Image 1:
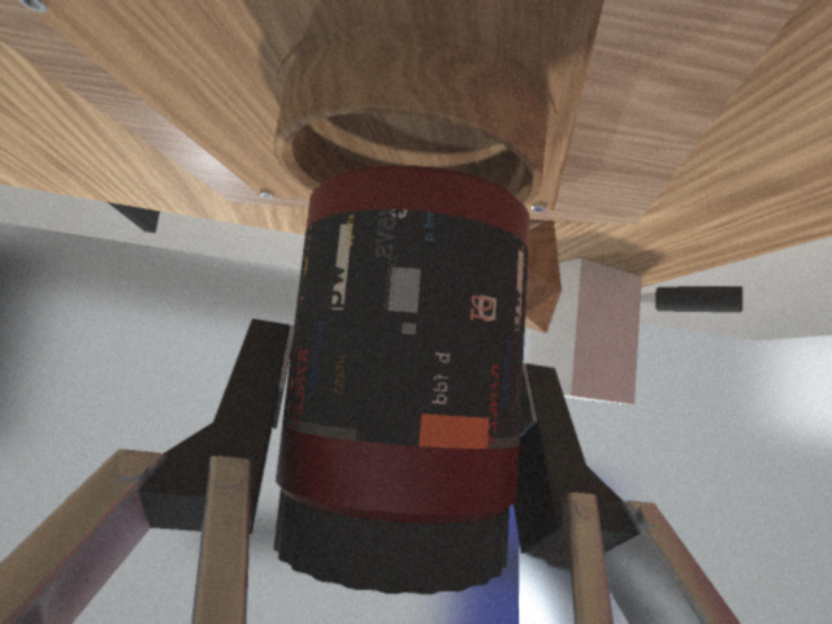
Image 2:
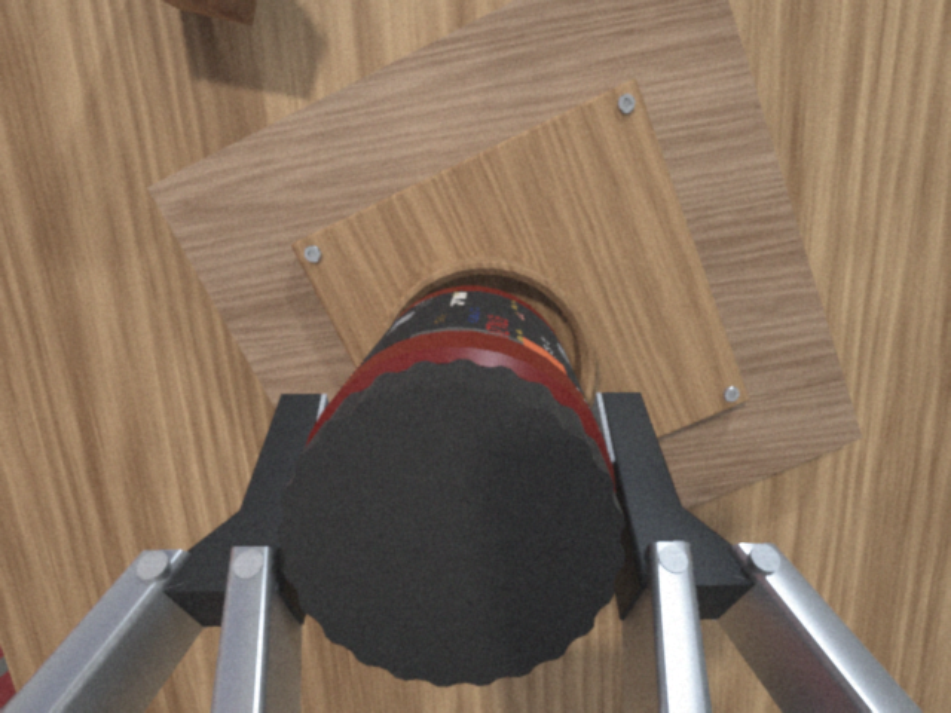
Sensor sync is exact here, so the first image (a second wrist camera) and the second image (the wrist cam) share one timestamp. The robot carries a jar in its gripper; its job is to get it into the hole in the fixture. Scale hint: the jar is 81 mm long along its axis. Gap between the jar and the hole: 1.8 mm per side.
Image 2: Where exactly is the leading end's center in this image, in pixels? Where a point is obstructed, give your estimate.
(471, 379)

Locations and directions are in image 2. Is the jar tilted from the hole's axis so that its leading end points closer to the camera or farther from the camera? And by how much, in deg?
1.1° closer

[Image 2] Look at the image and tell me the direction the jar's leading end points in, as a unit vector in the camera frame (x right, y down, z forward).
[0.03, -0.27, 0.96]

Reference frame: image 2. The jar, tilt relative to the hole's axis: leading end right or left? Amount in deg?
2.1° right

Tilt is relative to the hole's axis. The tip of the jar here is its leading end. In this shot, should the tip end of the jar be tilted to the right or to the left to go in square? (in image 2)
It should be tilted to the left.

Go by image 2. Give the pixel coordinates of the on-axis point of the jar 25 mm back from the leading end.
(467, 411)

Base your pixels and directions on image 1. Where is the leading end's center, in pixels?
(419, 210)

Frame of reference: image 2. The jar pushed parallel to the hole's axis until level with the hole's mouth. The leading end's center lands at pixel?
(471, 373)

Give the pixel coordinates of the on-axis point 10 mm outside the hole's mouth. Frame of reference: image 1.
(402, 218)

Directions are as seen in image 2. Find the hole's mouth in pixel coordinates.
(485, 373)

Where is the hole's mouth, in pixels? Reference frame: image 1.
(407, 180)

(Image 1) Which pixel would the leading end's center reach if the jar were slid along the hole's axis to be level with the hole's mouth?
(423, 184)

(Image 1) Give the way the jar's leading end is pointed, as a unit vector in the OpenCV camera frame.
[0.08, -0.98, 0.15]

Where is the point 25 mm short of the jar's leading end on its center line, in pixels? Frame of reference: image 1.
(411, 307)

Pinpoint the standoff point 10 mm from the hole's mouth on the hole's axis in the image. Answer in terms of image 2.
(485, 382)
